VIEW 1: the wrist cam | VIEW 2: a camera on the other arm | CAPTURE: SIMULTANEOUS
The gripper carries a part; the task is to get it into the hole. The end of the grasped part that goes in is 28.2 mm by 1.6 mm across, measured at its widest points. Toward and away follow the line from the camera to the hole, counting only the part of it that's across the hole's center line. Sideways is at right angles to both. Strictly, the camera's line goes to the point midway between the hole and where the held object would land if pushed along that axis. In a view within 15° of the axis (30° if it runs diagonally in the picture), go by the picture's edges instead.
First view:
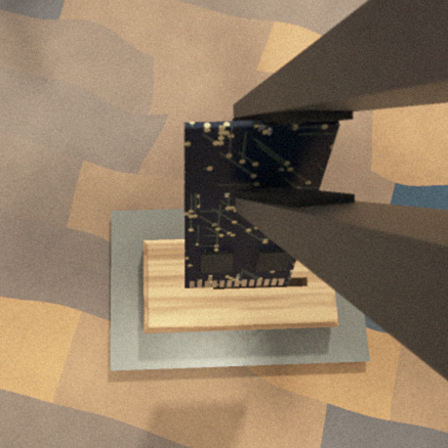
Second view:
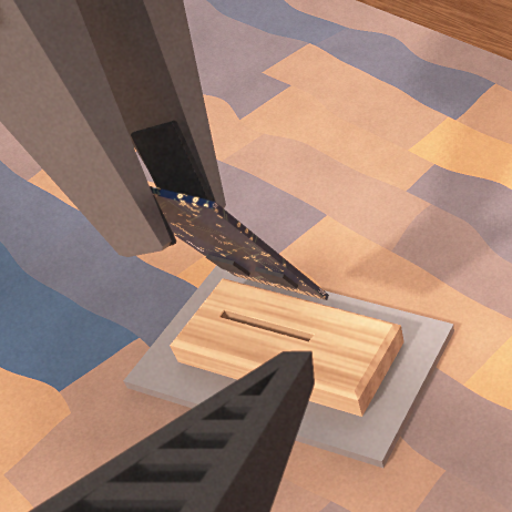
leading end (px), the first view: [236, 284]
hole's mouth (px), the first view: [260, 283]
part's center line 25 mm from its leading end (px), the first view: [244, 233]
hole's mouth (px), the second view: [265, 325]
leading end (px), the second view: [281, 285]
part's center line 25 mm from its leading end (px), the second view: [237, 253]
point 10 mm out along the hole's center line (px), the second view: [257, 301]
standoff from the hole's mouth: 19.3 mm
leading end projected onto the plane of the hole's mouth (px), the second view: [296, 332]
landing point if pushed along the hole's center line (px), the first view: [228, 285]
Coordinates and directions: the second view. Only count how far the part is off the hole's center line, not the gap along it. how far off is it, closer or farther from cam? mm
closer, 6.5 mm
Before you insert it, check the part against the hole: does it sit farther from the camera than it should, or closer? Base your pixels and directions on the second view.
Closer
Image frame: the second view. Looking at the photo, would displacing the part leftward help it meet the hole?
Yes
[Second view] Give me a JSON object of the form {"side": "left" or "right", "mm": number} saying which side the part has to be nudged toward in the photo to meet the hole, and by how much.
{"side": "left", "mm": 7.4}
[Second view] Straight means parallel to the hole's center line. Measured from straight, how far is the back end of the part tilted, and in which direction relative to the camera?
20°, toward the camera
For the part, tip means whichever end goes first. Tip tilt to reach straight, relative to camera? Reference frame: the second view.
20° toward the camera.
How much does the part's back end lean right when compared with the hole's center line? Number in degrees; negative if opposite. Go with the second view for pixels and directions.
-18
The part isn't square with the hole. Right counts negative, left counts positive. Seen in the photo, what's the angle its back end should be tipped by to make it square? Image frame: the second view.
-18°
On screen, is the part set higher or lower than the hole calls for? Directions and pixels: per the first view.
lower
